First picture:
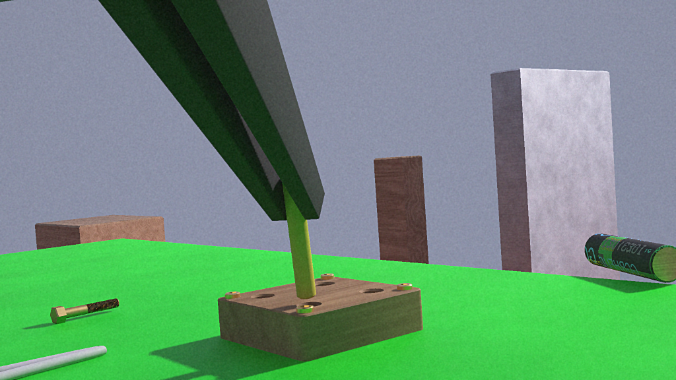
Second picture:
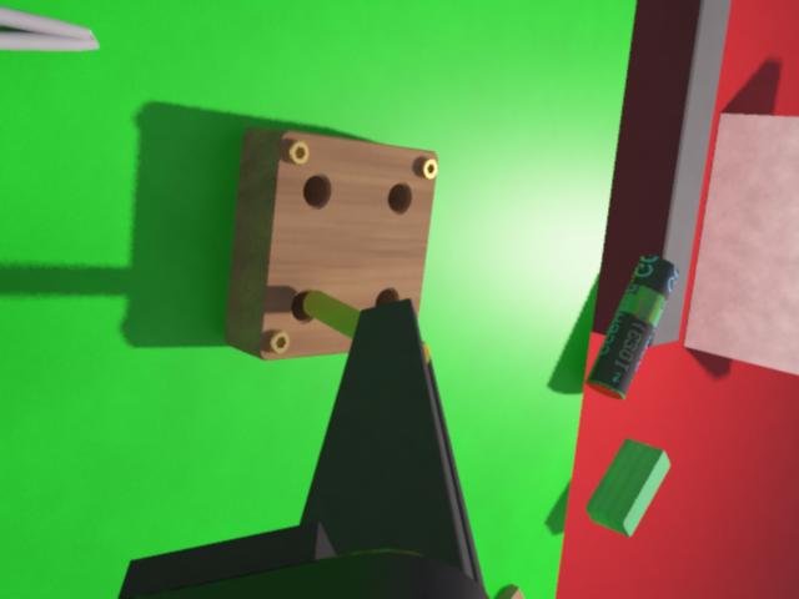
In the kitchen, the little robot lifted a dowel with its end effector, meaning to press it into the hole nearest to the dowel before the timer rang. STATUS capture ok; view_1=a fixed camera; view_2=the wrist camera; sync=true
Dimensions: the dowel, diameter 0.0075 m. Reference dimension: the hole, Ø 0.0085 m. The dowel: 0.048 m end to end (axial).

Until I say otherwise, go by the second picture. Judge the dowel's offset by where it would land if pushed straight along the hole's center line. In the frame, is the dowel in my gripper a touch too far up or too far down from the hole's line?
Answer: up
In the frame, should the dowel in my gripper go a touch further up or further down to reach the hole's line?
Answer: down
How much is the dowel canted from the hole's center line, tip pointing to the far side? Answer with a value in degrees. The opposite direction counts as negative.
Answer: +6
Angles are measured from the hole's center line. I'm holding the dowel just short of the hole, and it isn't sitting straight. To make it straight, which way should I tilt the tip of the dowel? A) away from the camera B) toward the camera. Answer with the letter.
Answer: B
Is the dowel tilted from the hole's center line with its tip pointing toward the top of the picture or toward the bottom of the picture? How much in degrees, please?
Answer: 6° up
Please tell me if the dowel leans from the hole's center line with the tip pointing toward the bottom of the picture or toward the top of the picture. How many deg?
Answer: 6° up
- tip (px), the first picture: [306, 296]
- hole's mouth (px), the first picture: [308, 304]
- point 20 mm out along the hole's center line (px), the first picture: [305, 252]
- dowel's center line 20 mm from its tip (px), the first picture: [300, 246]
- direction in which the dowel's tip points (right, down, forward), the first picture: [0.11, 0.98, 0.18]
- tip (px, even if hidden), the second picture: [313, 302]
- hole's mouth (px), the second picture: [304, 306]
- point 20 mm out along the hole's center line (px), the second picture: [352, 322]
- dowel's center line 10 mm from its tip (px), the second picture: [333, 312]
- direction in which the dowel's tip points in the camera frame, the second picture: [-0.60, -0.27, 0.75]
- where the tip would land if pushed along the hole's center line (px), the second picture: [307, 300]
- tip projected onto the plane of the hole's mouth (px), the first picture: [307, 303]
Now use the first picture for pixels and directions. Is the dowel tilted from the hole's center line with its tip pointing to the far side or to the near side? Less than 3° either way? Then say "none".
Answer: far side
